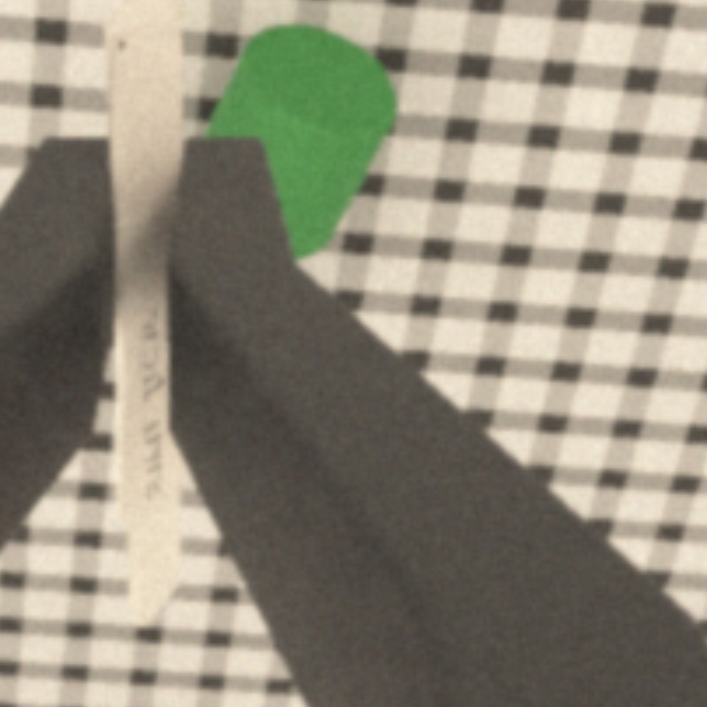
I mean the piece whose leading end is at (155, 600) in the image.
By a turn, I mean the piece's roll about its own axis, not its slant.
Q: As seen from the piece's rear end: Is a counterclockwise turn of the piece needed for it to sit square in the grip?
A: Yes
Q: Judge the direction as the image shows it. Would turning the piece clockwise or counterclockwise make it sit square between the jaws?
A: Counterclockwise
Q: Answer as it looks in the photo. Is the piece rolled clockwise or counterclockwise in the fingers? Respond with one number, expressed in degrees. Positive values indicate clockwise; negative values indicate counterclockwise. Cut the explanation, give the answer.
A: 26
